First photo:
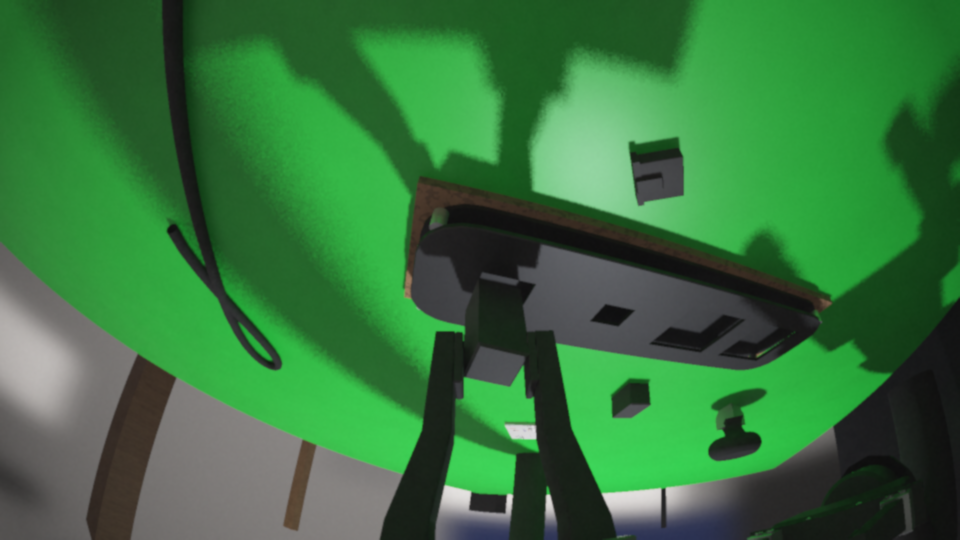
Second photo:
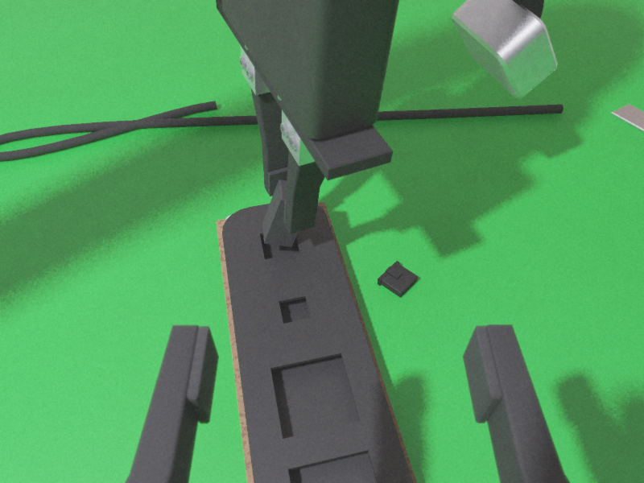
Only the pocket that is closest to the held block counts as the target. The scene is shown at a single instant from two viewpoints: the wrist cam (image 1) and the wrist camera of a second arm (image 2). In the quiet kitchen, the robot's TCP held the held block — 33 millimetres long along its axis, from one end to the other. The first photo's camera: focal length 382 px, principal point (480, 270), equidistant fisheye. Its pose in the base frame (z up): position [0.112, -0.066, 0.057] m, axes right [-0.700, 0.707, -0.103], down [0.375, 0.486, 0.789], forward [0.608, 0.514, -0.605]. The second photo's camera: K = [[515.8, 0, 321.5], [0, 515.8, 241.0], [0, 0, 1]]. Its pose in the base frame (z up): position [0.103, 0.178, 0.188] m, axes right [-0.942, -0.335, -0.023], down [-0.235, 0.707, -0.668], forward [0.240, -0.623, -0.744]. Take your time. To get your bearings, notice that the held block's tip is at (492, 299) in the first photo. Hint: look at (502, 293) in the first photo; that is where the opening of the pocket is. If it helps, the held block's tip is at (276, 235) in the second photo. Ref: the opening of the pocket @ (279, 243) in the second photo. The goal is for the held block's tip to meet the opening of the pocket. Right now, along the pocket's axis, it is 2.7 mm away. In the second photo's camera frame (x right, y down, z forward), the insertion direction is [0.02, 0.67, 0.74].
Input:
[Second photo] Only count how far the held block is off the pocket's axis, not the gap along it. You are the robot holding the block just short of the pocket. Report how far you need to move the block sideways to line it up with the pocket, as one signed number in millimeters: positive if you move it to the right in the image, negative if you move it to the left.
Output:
+1.1 mm
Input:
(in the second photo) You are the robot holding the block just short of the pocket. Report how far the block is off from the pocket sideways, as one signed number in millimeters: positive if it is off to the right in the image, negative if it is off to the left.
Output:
-1.1 mm
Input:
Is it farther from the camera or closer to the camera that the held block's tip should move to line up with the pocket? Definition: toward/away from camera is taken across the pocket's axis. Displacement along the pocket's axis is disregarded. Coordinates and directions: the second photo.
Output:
closer
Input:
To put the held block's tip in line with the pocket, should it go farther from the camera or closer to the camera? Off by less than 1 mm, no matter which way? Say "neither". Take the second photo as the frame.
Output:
closer
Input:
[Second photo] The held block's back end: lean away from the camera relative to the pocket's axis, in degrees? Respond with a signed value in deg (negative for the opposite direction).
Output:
0
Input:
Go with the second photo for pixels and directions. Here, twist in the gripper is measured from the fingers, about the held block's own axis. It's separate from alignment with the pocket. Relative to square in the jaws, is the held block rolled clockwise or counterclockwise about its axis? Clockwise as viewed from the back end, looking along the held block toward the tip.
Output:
clockwise
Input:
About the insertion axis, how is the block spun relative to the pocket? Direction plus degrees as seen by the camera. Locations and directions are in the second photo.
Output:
CW 5°
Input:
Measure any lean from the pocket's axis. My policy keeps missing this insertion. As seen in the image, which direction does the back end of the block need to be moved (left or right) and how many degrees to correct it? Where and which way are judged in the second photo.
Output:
Left, 21 degrees
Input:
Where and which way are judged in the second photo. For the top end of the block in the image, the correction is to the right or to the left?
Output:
left
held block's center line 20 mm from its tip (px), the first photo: (494, 337)
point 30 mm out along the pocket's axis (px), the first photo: (495, 371)
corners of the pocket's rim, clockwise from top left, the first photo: (482, 272), (536, 284), (519, 311), (470, 301)
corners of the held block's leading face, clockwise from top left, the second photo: (263, 225), (287, 228), (289, 246), (265, 243)
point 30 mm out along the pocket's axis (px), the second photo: (274, 202)
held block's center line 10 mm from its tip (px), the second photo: (281, 223)
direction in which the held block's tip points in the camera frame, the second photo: [-0.33, 0.67, 0.66]
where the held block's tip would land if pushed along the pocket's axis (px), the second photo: (277, 239)
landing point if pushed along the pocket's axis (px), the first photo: (493, 292)
